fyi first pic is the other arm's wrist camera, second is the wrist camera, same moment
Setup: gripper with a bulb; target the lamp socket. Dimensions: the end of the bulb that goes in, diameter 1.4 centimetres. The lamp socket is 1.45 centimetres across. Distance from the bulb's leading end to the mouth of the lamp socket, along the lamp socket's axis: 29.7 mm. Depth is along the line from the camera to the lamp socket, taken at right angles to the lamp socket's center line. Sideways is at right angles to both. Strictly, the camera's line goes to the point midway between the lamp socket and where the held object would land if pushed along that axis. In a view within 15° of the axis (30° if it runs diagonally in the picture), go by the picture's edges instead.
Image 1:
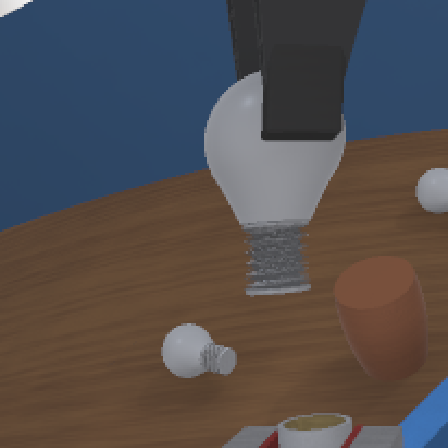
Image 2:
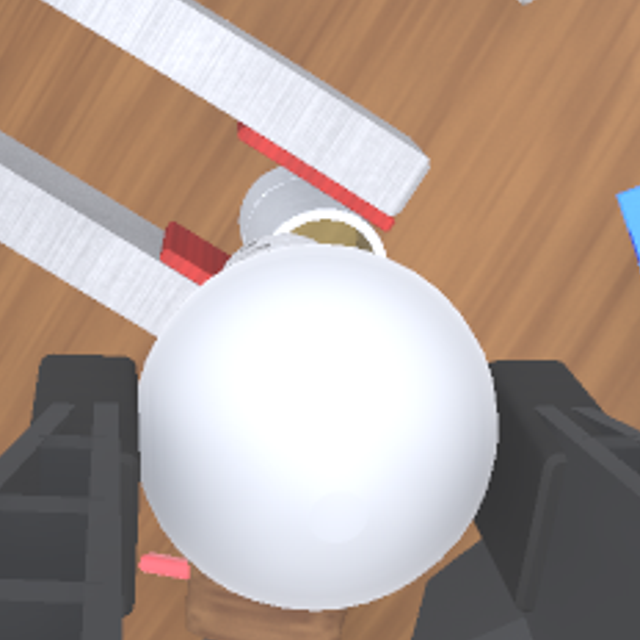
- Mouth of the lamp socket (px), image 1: (314, 422)
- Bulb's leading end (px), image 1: (278, 291)
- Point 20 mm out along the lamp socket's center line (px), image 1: (309, 333)
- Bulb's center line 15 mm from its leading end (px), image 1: (275, 217)
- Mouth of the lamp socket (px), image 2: (322, 273)
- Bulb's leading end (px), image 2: (281, 295)
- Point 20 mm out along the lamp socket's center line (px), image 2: (351, 332)
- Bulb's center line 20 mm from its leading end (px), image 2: (301, 372)
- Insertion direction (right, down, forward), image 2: [0.01, -0.29, 0.96]
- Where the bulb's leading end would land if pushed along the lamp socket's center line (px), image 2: (250, 212)
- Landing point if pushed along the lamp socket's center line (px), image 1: (287, 436)
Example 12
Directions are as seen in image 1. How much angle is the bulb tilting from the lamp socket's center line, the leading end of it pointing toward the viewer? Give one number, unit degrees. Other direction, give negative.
-2.7
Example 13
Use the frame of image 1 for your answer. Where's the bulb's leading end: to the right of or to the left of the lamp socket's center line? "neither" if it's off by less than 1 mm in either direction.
Left
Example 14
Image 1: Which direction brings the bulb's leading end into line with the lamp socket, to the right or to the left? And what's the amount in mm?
6.2 mm right
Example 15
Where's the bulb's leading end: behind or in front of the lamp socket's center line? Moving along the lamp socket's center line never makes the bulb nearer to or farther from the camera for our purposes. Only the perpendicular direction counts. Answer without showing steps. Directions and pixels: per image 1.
In front
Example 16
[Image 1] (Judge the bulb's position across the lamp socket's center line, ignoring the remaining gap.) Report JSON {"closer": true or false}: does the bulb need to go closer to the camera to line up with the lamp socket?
{"closer": false}
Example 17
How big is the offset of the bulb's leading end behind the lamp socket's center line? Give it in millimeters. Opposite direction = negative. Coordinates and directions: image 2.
-11.5
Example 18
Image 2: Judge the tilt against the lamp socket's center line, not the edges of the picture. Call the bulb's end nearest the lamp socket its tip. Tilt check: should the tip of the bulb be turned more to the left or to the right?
left
